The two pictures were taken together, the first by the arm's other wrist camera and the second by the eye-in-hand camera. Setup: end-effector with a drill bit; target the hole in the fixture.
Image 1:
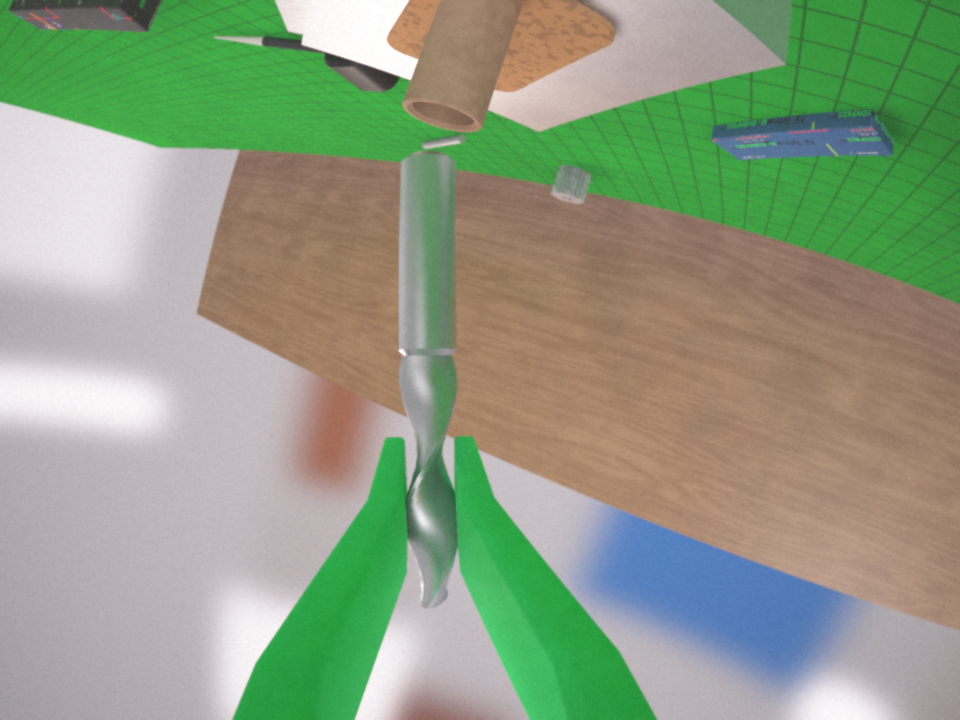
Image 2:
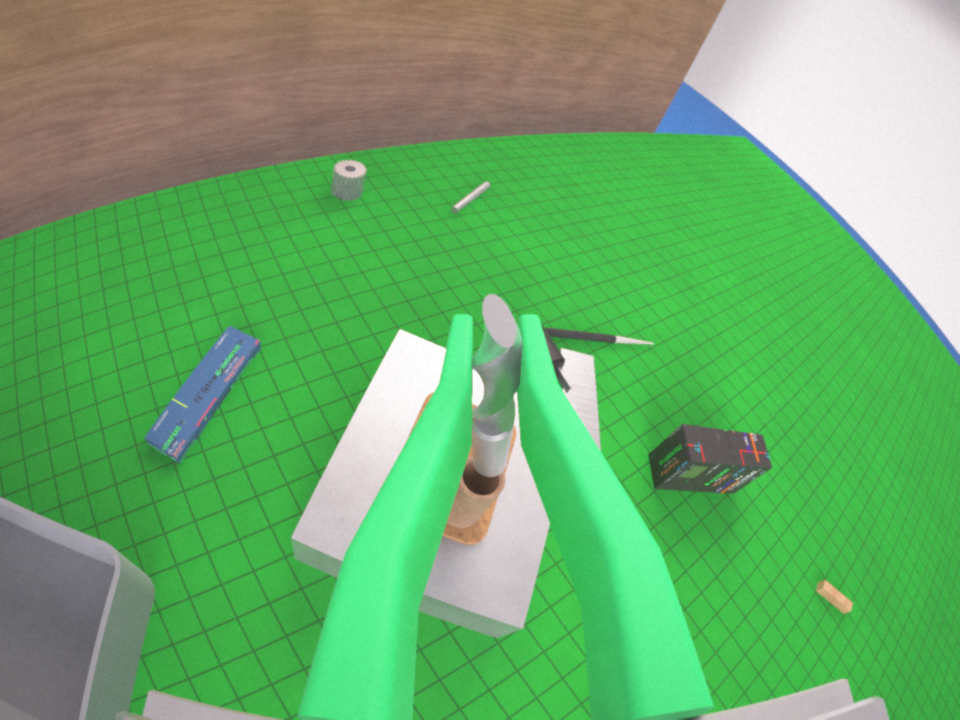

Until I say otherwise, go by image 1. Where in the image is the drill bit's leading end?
[428, 159]
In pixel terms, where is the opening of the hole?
[441, 116]
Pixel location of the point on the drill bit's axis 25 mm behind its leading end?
[427, 261]
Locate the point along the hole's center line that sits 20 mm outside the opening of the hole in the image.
[416, 195]
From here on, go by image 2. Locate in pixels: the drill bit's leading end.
[489, 461]
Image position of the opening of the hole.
[481, 476]
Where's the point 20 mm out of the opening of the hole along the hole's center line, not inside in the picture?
[497, 454]
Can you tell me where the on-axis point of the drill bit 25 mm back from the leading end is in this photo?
[491, 441]
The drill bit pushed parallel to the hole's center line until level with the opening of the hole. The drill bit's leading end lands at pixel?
[481, 472]
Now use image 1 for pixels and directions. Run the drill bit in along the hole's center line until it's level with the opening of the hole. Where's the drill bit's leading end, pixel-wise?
[441, 118]
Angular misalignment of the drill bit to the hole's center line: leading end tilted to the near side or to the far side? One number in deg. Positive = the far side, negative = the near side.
+12
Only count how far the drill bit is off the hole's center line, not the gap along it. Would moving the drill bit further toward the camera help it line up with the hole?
Yes
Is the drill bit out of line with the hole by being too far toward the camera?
No
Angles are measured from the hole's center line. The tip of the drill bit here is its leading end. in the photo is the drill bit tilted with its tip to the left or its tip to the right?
left
